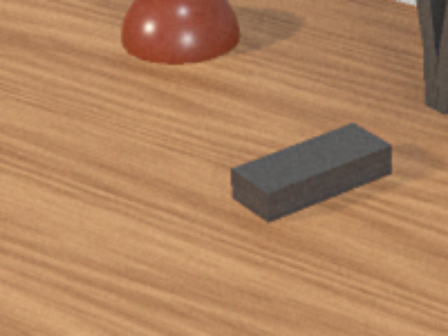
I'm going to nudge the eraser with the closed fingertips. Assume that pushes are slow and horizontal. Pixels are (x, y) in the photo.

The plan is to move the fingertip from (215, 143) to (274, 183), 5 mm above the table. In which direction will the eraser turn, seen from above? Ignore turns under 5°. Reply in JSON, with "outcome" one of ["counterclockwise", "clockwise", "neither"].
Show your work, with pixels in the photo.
In the photo, it goes mostly right.
The center of mass is at (312, 171).
The push's line passes below the center of mass.
Pushing right, below the center of mass, turns it counterclockwise.
Answer: {"outcome": "counterclockwise"}
